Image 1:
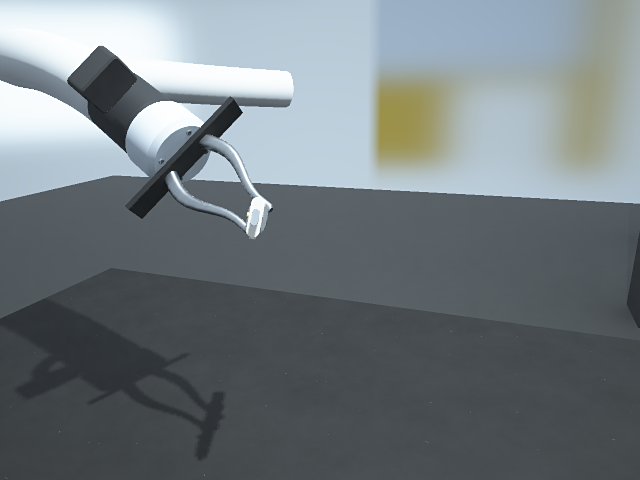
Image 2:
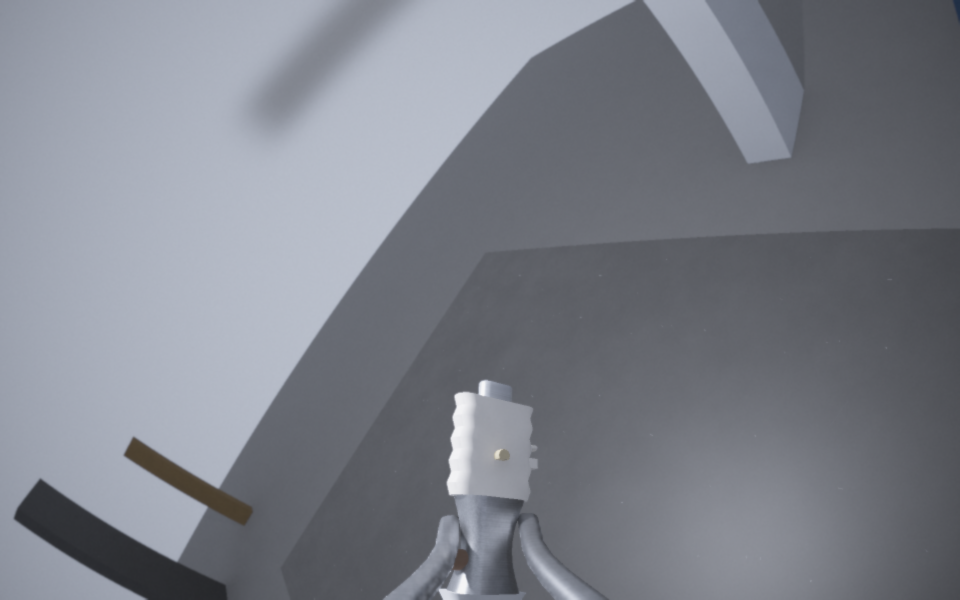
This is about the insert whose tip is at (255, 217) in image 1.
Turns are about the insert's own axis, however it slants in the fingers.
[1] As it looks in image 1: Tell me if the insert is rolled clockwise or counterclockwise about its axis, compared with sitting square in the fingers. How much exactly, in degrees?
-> counterclockwise, 31°
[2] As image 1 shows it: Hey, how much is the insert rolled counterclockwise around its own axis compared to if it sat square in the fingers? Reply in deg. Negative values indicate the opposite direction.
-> 31
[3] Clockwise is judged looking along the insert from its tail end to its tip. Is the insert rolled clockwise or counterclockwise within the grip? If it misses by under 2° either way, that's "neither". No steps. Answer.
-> clockwise
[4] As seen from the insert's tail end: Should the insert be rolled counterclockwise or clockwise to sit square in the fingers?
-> counterclockwise
